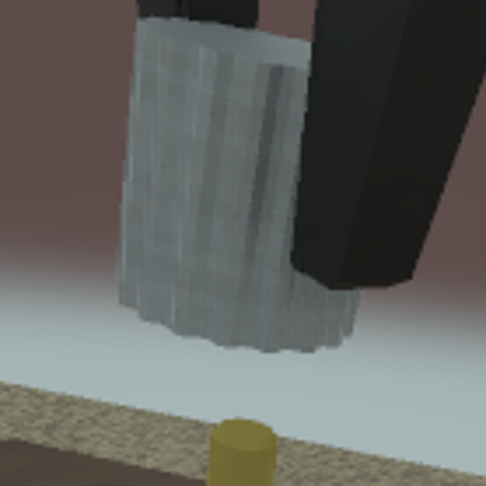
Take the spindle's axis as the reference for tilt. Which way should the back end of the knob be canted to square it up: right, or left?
It should be canted left.
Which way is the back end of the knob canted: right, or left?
It's canted right.
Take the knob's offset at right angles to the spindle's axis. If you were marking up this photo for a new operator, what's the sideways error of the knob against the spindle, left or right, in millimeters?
Left, 2.2 mm
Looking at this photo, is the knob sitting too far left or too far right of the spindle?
It's sitting too far left.
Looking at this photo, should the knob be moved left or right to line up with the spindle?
It should be moved right.
